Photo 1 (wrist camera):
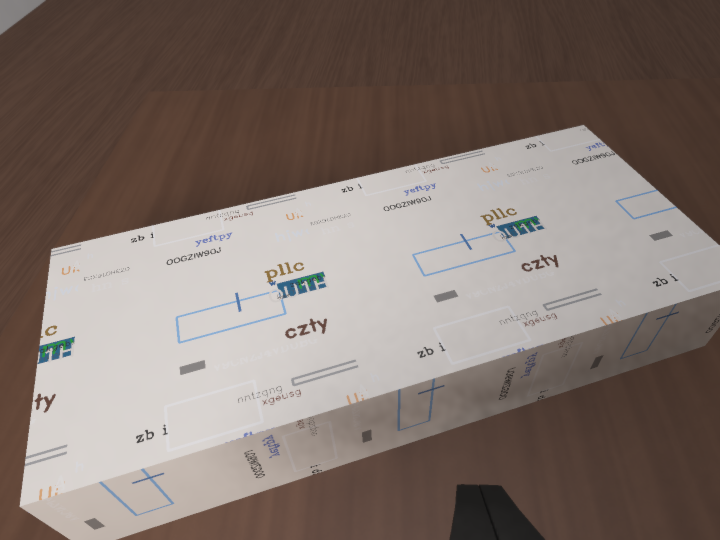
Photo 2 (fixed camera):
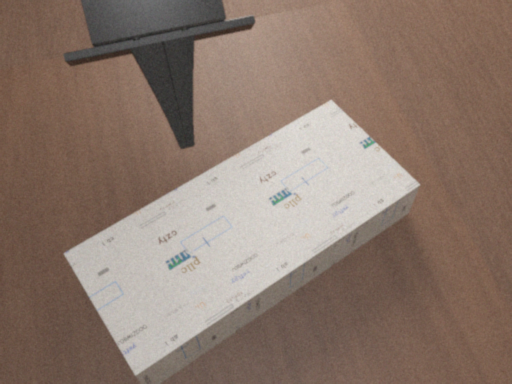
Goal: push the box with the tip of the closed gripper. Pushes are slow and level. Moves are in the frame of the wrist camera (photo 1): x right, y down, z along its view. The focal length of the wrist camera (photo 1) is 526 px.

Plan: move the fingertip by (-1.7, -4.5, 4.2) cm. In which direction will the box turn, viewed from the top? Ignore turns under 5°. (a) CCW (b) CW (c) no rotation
c

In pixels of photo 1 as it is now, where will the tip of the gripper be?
(398, 303)
